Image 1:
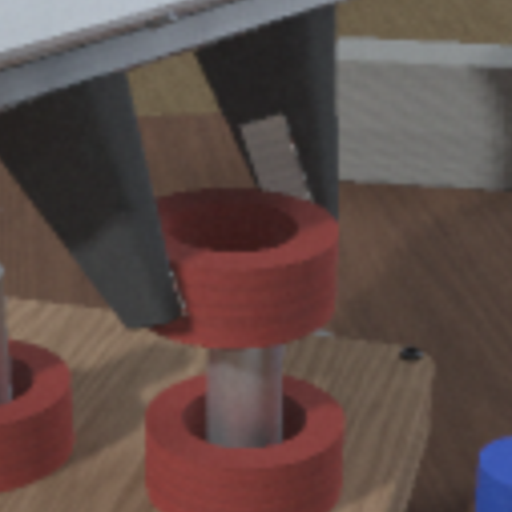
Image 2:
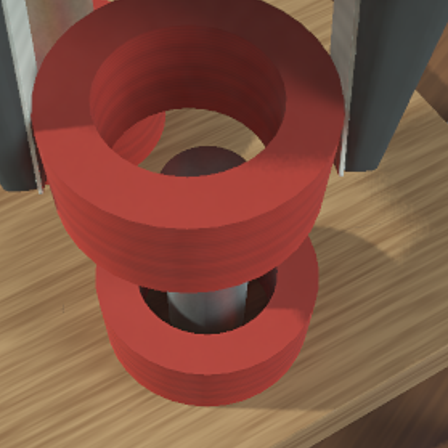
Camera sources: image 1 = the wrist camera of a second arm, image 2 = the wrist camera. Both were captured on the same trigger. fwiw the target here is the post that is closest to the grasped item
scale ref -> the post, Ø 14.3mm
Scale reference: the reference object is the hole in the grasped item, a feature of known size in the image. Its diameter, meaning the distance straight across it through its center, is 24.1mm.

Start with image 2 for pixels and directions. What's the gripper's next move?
It's lined up and straight, so slide it straight on.
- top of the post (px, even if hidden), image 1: [245, 305]
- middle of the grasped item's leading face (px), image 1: [230, 303]
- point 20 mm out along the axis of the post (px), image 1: [246, 205]
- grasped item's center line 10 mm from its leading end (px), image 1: [231, 253]
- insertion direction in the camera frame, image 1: [-0.01, 0.89, 0.45]
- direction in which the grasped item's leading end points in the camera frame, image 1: [-0.02, 0.89, 0.45]
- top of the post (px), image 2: [207, 185]
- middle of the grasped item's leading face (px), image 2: [188, 174]
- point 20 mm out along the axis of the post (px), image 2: [208, 81]
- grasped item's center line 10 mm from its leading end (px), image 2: [188, 126]
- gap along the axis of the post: 1 mm
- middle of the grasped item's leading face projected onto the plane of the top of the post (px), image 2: [188, 178]
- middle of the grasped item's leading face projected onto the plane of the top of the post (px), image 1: [230, 307]
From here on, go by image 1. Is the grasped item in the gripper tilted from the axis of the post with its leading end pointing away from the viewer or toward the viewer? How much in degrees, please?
0°
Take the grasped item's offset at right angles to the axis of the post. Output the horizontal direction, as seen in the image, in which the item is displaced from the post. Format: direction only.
left
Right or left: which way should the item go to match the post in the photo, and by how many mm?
Right, 3 mm
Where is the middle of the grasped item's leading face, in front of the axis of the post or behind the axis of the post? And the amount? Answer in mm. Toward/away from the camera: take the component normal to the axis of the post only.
1 mm in front
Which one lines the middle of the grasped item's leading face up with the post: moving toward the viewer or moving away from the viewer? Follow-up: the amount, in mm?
1 mm away
